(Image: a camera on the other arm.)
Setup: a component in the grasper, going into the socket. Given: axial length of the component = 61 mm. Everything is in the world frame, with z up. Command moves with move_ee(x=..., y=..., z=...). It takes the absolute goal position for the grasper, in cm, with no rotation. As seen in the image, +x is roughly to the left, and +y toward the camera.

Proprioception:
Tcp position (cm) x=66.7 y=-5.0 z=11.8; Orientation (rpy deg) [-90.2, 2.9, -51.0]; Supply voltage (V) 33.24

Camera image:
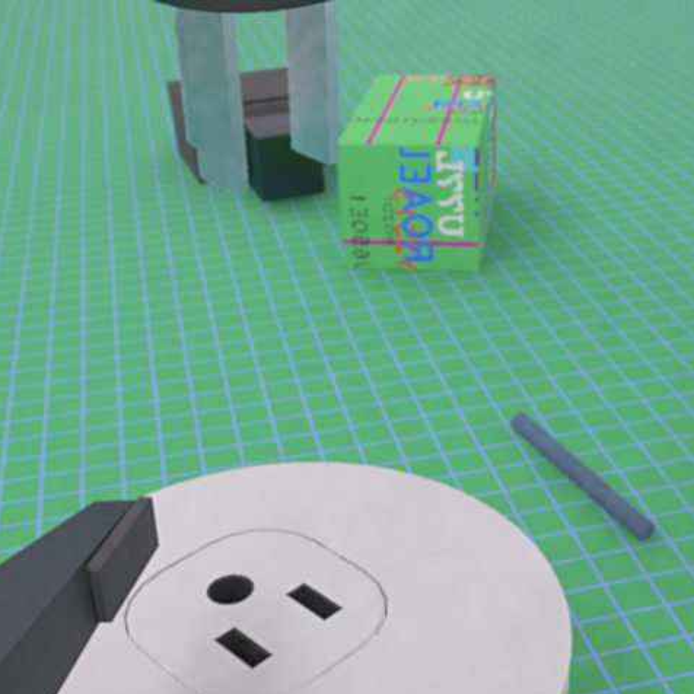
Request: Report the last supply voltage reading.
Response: 33.24 V
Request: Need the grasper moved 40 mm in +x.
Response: move_ee(x=70.7, y=-5.0, z=11.8)
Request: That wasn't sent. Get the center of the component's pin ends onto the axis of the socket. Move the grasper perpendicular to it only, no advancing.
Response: move_ee(x=67.3, y=-4.5, z=11.8)
